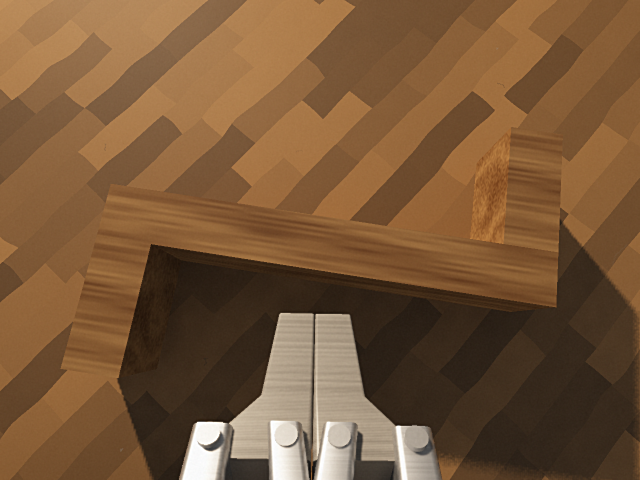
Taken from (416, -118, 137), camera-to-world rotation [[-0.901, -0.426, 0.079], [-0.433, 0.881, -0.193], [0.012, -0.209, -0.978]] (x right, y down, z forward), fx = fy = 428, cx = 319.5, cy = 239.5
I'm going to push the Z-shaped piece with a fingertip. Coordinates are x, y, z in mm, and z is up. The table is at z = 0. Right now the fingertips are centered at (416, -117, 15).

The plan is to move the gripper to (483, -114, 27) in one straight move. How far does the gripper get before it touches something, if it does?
About 39 mm

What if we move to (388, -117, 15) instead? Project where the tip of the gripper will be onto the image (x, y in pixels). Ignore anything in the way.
(405, 383)

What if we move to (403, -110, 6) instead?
(344, 377)

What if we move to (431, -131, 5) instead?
(290, 272)
